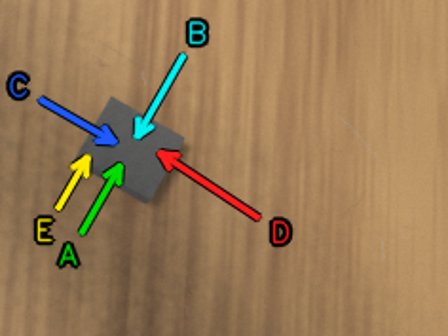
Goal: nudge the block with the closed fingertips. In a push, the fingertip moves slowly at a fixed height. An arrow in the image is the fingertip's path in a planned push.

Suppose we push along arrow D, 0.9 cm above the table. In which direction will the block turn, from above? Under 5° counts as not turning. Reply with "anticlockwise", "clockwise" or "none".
anticlockwise
